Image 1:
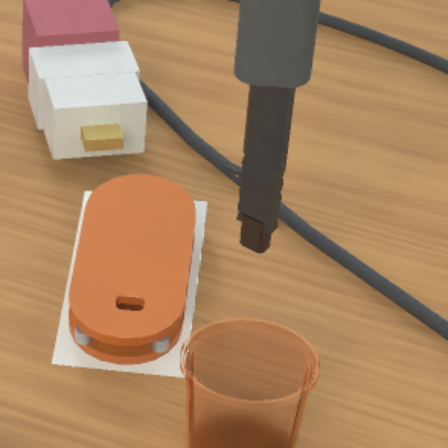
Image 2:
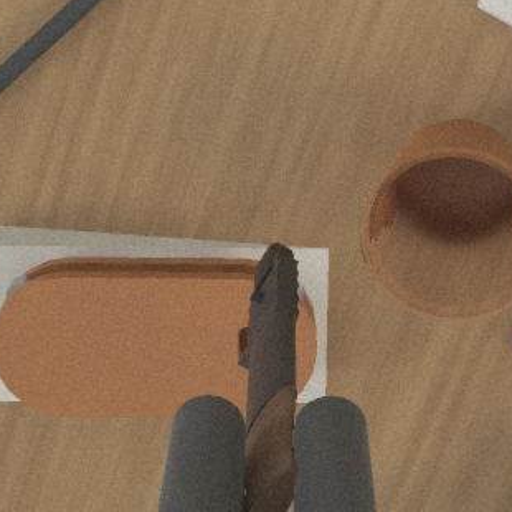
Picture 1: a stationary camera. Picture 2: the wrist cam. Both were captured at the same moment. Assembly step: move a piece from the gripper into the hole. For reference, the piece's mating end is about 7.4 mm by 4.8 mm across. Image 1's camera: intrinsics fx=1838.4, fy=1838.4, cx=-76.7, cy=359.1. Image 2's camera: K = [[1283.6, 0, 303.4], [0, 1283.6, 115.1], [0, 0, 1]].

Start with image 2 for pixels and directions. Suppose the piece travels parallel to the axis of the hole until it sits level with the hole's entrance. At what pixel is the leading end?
(275, 200)
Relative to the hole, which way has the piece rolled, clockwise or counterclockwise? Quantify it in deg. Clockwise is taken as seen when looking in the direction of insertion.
clockwise, 29°
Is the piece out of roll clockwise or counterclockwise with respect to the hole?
clockwise
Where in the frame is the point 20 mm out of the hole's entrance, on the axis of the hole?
(248, 394)
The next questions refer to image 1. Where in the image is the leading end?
(254, 244)
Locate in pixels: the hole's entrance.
(129, 302)
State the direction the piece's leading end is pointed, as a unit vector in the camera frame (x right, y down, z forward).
[0.05, 0.68, 0.73]
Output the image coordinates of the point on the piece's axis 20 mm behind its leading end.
(261, 184)
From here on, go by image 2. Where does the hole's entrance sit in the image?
(251, 345)
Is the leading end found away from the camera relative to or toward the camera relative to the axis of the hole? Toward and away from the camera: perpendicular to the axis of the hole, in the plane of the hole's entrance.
toward
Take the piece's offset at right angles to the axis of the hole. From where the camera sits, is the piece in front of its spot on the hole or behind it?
in front
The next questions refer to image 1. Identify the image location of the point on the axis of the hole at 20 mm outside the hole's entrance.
(132, 248)
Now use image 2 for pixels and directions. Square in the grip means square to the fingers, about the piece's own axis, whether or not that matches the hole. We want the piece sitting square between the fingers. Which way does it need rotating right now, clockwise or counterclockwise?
It needs rotating counterclockwise, by 29°.
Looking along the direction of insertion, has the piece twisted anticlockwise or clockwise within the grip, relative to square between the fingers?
clockwise
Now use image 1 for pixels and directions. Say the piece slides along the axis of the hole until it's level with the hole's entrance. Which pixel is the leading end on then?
(245, 326)
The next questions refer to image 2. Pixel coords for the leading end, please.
(274, 262)
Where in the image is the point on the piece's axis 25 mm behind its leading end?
(272, 328)
